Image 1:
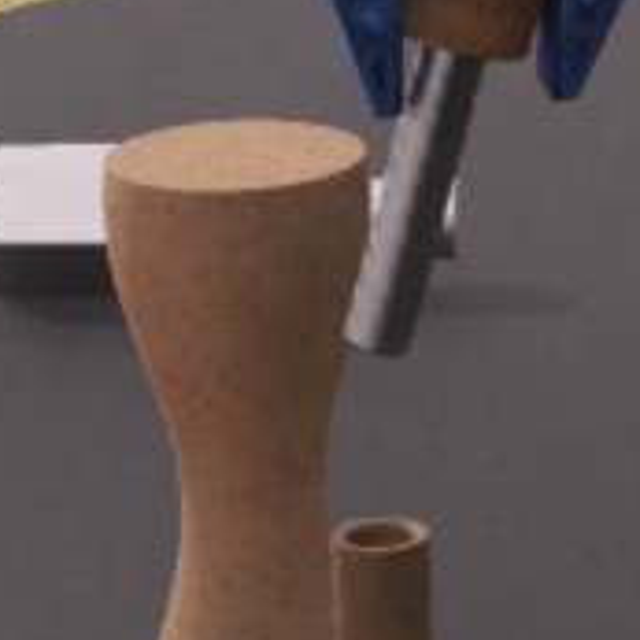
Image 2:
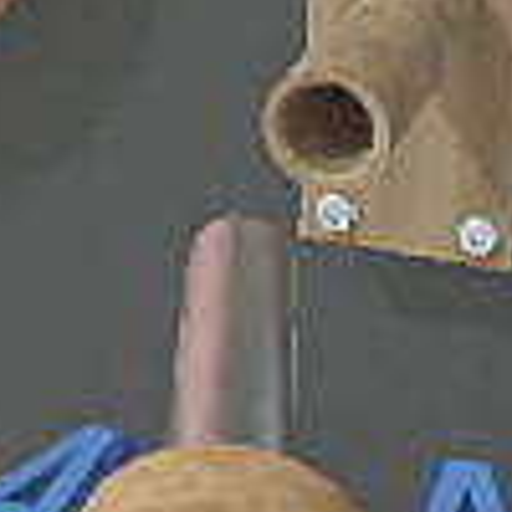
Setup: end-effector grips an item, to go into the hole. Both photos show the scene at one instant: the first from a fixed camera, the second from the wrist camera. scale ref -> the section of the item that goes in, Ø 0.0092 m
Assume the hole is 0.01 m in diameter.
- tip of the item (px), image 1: (375, 348)
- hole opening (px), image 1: (380, 534)
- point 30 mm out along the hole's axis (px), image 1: (371, 327)
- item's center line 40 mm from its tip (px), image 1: (448, 68)
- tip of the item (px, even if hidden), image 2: (242, 259)
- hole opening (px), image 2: (326, 131)
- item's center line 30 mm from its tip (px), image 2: (232, 447)
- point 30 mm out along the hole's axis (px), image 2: (230, 251)
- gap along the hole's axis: 28 mm
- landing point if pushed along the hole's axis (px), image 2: (328, 148)
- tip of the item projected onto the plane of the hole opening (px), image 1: (383, 538)
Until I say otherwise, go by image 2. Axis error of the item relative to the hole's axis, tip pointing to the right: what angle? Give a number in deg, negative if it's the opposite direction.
-17
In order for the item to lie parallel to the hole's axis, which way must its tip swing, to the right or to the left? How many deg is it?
right, 17°
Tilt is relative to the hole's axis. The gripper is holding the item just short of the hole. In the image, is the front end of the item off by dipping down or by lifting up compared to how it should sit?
up
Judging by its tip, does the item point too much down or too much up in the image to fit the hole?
up
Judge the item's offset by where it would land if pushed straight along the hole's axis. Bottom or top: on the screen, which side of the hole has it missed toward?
bottom
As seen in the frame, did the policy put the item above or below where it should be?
Below
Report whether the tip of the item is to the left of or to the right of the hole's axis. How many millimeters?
0 mm
